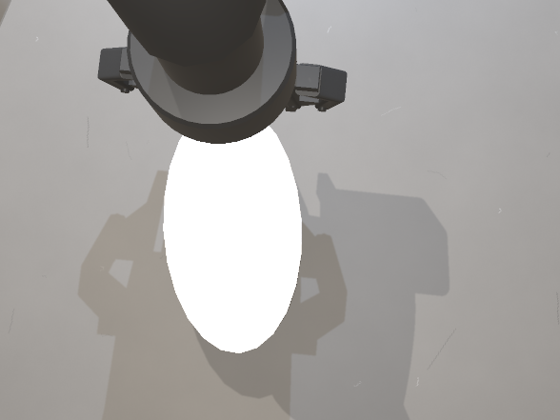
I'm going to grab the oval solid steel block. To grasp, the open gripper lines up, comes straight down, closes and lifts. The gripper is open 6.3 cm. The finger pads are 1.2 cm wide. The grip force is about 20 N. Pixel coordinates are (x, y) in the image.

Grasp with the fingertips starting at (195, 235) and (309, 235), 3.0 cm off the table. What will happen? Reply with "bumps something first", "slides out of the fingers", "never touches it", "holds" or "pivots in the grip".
never touches it
